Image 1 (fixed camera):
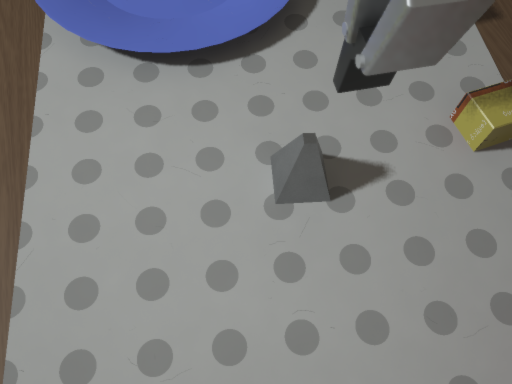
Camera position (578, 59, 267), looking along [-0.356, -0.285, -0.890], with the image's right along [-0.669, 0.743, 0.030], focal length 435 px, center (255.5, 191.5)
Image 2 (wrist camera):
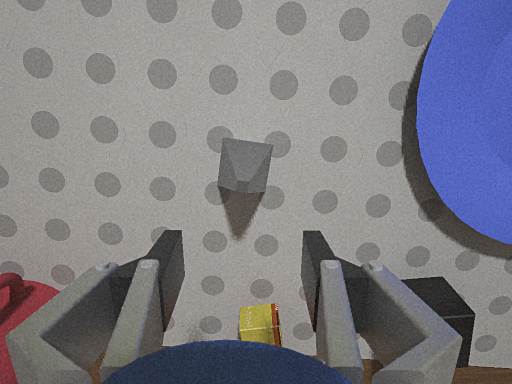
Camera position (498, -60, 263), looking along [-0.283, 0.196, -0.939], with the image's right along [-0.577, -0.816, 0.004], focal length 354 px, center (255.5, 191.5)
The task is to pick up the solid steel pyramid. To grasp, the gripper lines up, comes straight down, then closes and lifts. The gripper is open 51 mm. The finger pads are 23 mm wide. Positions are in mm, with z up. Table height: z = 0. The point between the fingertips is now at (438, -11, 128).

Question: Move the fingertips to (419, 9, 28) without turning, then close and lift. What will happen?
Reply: The fingers miss it, and close on air.

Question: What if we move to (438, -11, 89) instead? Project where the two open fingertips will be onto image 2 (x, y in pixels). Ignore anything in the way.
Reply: (197, 216) and (292, 216)

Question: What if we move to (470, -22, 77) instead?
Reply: (179, 151) and (274, 151)

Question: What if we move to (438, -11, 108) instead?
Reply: (191, 232) and (296, 233)

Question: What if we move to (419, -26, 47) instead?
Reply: (243, 199) and (321, 199)
